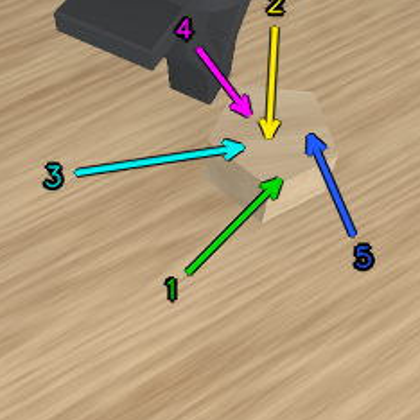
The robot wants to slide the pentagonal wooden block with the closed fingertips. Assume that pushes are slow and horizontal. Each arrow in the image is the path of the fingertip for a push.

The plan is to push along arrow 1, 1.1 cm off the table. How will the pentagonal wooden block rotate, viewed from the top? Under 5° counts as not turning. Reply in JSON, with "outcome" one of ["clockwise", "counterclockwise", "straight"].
{"outcome": "counterclockwise"}
